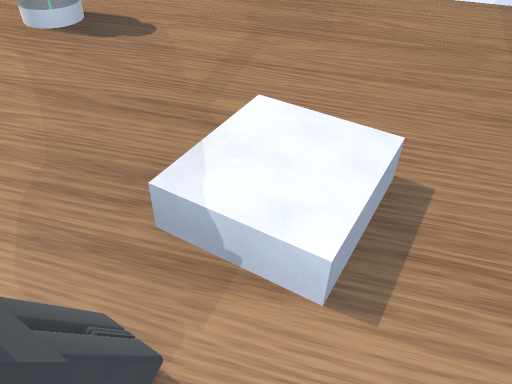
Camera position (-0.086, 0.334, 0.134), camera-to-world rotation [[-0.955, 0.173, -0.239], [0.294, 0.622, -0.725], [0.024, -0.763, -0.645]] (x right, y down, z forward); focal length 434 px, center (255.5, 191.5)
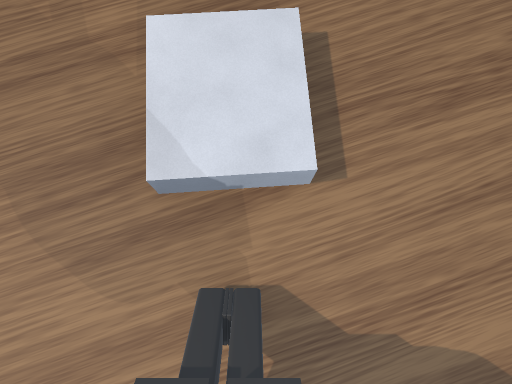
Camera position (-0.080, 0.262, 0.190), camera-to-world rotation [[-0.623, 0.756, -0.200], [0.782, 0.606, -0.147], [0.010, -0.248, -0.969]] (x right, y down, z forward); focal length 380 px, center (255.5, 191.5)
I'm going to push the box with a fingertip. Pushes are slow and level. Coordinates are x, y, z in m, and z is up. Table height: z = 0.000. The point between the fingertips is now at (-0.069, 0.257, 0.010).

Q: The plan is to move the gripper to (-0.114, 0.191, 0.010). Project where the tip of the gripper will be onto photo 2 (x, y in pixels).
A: (185, 145)

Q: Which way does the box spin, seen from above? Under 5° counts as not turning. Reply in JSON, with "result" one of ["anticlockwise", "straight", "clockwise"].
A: {"result": "clockwise"}

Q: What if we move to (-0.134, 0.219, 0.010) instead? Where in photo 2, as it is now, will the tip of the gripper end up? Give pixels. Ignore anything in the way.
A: (252, 148)

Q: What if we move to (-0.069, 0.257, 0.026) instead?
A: (227, 303)

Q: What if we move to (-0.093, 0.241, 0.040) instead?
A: (231, 227)

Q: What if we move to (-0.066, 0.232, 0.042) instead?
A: (169, 267)
